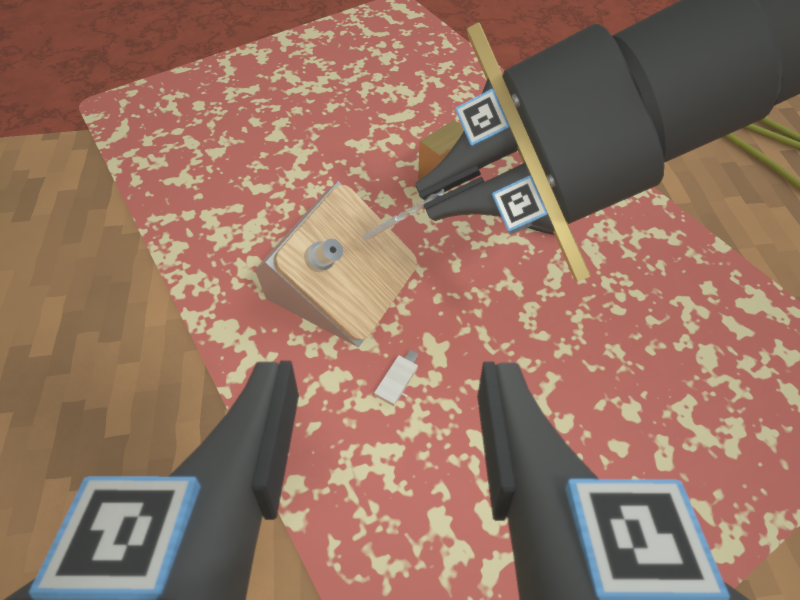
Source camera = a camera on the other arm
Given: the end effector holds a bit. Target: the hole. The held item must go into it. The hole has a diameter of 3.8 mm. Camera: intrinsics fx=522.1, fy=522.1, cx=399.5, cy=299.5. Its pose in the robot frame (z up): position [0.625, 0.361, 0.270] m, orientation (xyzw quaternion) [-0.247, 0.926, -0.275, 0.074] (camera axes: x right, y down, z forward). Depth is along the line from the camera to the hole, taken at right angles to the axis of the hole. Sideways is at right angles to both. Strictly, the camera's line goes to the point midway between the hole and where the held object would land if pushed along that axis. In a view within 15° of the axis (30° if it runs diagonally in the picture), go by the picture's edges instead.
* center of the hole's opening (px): (333,249)
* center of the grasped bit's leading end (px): (365,237)
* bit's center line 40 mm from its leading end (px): (427,201)
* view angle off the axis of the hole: 30°
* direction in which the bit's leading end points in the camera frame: [-0.73, 0.33, 0.60]
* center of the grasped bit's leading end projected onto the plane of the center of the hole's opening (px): (347,247)
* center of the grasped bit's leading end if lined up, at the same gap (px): (349,240)
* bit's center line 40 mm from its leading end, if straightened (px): (411,213)
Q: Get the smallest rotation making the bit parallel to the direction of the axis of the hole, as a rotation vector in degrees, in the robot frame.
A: [-15, 5, -12]
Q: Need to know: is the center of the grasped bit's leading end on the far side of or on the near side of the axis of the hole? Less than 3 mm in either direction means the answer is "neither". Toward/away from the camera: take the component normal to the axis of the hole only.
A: far side
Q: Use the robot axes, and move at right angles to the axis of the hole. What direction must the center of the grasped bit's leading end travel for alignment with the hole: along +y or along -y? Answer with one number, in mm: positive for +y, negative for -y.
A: 7.1
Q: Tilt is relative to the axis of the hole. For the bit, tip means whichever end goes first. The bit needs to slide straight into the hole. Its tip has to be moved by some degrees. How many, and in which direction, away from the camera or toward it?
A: 19 degrees, away from the camera.
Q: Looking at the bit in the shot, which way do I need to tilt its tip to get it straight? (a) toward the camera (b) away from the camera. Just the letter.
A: b
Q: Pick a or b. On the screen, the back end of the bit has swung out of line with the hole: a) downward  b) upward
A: b
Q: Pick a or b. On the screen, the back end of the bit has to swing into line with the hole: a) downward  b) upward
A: a
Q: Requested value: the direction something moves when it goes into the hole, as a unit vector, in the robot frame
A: [0.63, 0.00, -0.78]
